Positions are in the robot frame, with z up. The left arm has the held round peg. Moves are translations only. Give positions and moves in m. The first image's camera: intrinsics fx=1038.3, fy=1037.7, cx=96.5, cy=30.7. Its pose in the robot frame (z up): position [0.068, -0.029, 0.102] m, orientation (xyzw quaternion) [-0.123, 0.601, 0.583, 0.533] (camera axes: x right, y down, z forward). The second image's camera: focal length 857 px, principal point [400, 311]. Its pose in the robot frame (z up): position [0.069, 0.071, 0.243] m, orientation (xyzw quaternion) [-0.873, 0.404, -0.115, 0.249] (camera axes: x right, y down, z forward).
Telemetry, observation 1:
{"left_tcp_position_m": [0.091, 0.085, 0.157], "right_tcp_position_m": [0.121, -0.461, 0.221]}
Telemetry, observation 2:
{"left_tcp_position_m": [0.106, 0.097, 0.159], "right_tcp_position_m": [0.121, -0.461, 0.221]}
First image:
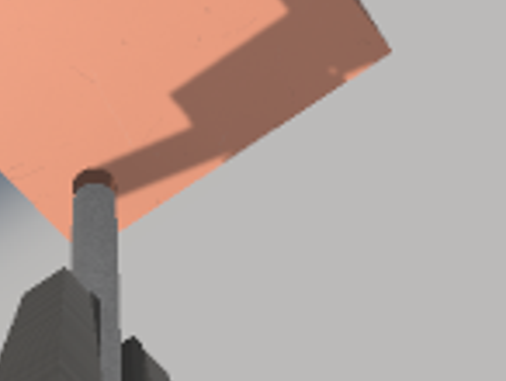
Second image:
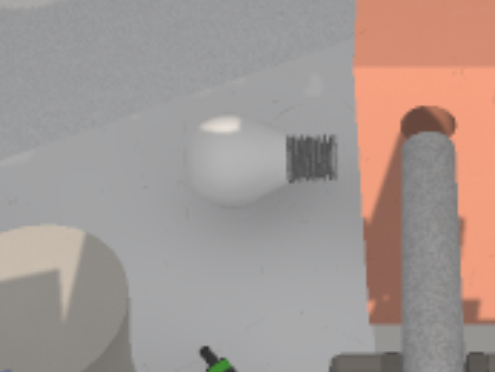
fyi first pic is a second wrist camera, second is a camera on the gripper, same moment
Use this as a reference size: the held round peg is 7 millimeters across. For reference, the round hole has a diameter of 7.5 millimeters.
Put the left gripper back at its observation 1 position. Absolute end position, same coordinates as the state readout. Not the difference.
[0.091, 0.085, 0.157]

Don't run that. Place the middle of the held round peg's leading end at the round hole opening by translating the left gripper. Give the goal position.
[0.109, 0.100, 0.159]
